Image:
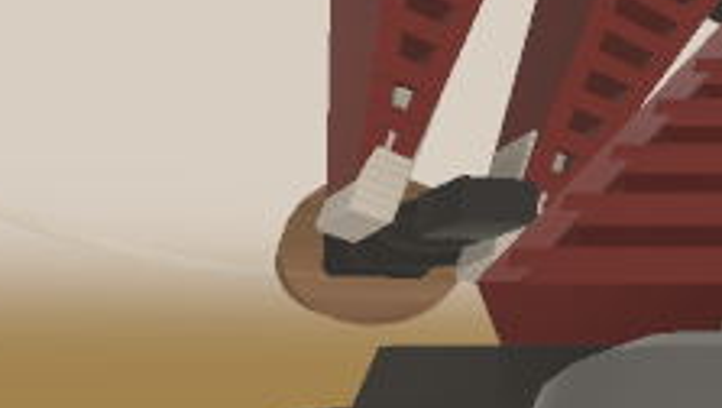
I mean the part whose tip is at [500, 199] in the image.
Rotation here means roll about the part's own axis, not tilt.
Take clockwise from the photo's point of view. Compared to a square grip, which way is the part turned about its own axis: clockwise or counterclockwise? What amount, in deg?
counterclockwise, 18.7°
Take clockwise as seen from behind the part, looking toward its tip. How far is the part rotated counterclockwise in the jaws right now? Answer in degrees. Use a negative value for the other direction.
-18.7
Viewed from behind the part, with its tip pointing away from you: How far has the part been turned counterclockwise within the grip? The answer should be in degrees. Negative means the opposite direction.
-18.7
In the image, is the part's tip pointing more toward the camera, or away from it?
toward
